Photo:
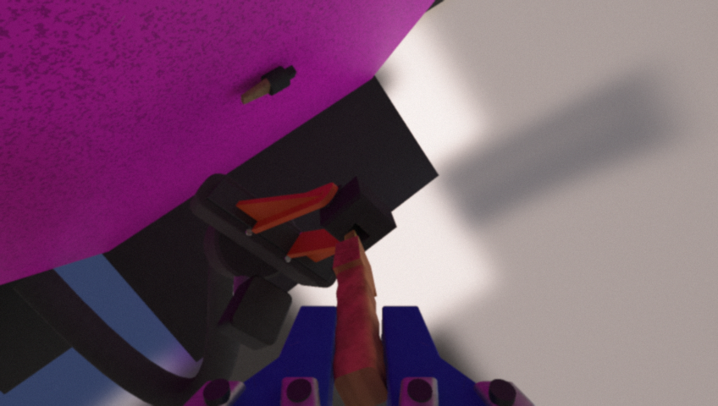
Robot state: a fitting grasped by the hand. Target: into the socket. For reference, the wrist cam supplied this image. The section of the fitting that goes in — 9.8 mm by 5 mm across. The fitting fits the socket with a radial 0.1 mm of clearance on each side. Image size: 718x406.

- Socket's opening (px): [358, 233]
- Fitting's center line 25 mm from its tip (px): [354, 269]
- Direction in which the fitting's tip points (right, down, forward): [-0.04, -0.30, 0.95]
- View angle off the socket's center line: 35°
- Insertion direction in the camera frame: [-0.11, -0.49, 0.87]
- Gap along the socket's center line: 1.1 mm
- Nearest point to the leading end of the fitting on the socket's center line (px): [359, 235]
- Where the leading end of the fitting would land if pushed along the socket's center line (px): [352, 239]
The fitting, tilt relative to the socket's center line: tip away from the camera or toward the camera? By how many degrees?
Away, 12°
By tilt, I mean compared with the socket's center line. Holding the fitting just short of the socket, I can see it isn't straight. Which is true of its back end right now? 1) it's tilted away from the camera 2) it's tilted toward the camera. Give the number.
2
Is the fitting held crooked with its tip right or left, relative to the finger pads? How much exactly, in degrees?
Left, 2°
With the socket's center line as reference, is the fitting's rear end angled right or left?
Left
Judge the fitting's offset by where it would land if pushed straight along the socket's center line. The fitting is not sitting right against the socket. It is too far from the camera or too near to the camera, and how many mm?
Too far from the camera, by 2.4 mm.
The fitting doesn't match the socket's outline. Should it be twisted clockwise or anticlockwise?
anticlockwise
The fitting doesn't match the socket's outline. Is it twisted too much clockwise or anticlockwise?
clockwise
